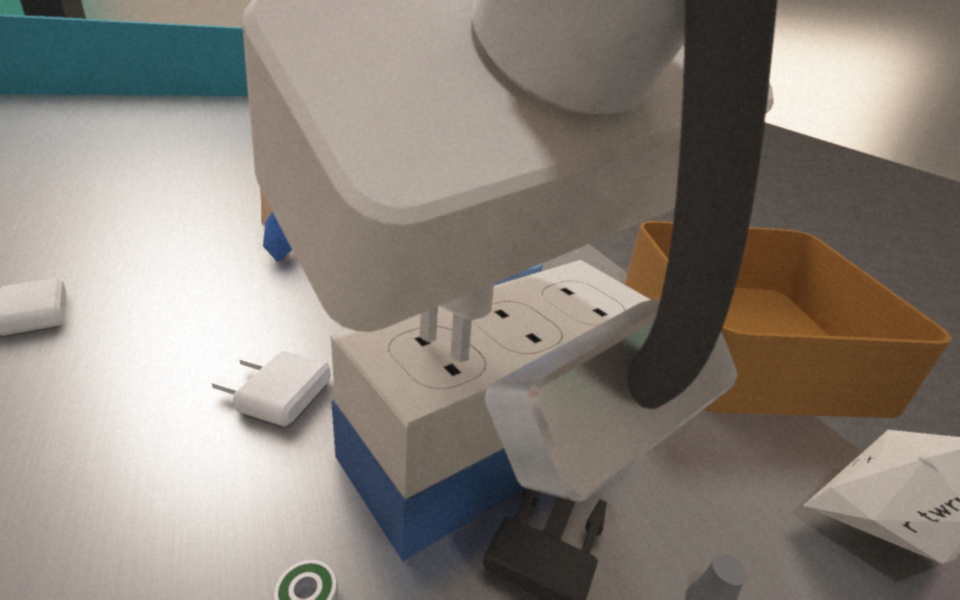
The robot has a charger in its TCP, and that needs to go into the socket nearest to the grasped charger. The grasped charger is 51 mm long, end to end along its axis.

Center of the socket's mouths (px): [436, 354]
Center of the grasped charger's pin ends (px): [443, 348]
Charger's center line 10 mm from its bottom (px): [444, 324]
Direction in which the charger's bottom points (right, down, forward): [-0.08, 0.95, 0.29]
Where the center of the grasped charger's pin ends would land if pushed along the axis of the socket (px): [442, 360]
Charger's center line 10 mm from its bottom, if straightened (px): [444, 327]
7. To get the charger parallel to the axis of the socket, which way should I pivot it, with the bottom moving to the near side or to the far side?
Far side
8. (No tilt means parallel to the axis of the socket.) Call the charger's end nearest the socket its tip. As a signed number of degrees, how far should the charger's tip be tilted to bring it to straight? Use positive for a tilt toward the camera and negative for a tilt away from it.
-14.0°
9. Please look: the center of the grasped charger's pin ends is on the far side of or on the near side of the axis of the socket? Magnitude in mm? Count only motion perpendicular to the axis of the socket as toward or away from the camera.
Near side, 3.2 mm
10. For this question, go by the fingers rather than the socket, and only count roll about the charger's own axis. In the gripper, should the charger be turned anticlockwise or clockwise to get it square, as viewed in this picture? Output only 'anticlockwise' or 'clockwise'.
clockwise
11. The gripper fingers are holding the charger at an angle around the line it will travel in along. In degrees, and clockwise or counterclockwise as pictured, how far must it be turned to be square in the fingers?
2.8 degrees, clockwise
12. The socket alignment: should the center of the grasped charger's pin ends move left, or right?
Left
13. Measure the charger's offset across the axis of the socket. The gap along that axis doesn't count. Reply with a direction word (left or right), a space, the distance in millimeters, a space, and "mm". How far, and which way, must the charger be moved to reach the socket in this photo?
left 2.3 mm
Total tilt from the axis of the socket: 14.0°
